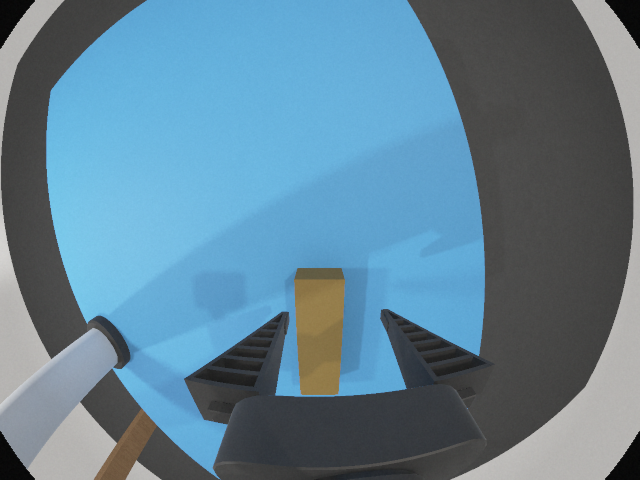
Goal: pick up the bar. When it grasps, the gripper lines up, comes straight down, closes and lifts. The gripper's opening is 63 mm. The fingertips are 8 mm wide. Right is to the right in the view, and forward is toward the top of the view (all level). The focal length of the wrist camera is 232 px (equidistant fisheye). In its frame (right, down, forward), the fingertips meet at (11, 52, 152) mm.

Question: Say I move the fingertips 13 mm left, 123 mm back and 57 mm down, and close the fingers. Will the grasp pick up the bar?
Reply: Yes

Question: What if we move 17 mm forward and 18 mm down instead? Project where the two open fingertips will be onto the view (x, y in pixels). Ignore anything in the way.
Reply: (291, 283) and (376, 281)

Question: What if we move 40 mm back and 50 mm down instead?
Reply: (297, 326) and (363, 324)

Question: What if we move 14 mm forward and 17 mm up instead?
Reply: (284, 310) and (389, 307)

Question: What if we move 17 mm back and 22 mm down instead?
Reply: (293, 321) and (372, 319)
